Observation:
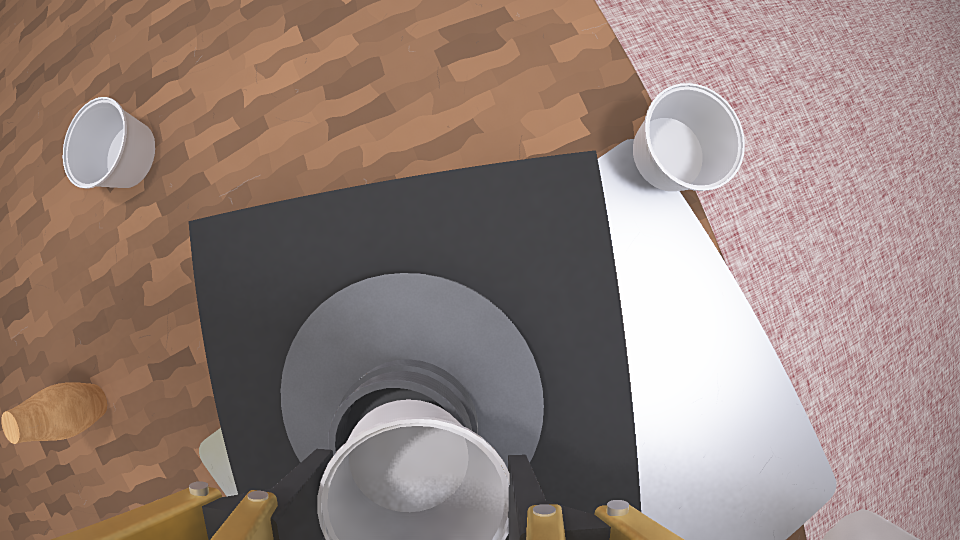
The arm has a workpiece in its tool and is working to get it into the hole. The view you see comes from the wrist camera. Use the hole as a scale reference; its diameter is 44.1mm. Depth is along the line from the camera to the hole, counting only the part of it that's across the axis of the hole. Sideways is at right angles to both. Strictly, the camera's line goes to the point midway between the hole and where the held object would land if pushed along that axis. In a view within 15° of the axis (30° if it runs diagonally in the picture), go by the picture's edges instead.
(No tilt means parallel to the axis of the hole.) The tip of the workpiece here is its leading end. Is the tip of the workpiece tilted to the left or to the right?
The tip is tilted to the left.
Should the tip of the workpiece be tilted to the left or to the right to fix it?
The tip should be tilted to the right.
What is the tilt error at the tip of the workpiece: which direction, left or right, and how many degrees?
Left, 10.8°
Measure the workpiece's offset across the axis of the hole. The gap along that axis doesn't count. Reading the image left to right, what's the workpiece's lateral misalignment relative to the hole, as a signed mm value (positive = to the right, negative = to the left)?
+4 mm
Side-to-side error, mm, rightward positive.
4 mm
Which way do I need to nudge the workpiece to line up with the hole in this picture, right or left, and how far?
Left, 4 mm
